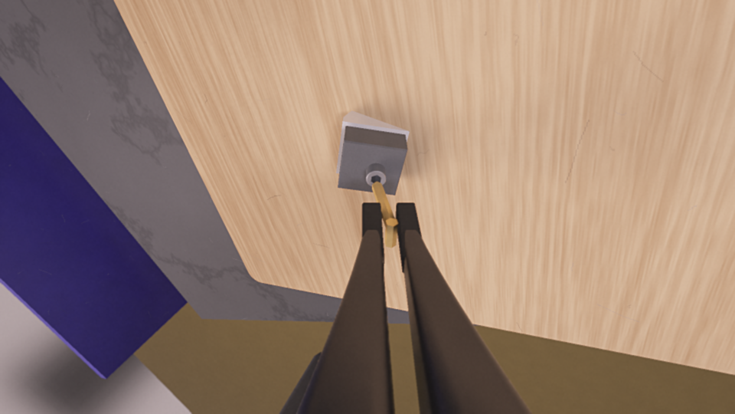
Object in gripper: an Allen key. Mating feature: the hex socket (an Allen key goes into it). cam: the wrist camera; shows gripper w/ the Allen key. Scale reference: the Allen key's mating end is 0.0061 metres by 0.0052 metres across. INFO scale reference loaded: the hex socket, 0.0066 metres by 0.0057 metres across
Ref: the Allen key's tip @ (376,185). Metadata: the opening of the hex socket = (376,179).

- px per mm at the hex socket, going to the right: 1.8
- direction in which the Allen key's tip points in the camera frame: [-0.19, -0.65, 0.74]
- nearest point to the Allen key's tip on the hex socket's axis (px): (376,185)
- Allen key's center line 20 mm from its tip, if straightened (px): (377,209)

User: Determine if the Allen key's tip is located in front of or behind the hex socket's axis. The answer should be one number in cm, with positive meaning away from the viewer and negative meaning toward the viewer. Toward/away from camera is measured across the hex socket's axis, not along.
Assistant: 0.00

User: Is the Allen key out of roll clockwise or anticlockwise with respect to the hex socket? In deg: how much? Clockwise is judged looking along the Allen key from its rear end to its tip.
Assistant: 8.9° anticlockwise

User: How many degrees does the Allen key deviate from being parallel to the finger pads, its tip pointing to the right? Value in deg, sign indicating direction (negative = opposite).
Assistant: -10.8
